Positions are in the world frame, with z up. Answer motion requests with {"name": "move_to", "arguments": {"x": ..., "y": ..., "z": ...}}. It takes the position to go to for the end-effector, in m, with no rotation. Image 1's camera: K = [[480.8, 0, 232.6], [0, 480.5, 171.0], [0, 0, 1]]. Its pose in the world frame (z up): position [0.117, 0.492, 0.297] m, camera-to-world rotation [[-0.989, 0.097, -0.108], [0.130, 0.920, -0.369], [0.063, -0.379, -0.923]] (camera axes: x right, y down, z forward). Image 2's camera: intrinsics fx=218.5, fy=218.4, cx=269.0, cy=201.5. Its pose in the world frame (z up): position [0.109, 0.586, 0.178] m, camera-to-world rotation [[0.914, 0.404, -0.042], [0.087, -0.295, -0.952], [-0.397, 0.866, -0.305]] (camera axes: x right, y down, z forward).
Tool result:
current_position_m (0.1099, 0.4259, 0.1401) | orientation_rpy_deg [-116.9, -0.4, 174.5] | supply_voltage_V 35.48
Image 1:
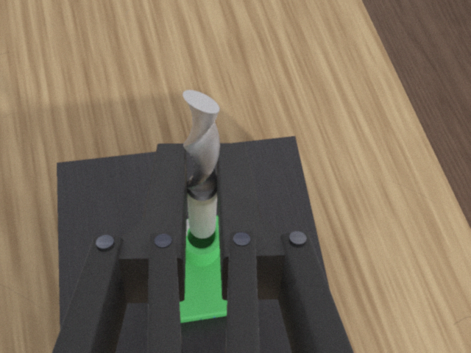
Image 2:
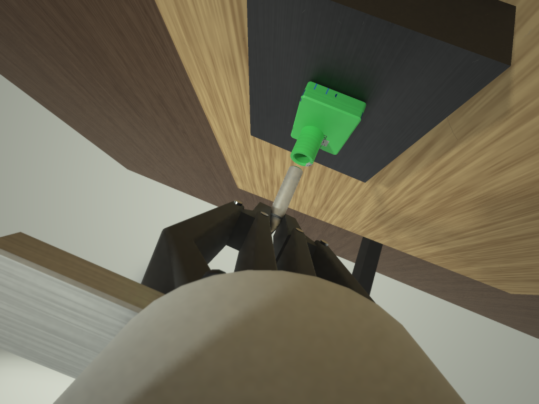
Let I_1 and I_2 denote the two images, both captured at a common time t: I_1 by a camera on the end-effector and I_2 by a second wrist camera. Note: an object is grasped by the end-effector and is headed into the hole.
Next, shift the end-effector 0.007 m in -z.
{"name": "move_to", "arguments": {"x": 0.1099, "y": 0.4259, "z": 0.1331}}
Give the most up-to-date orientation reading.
[-116.9, -0.4, 174.5]
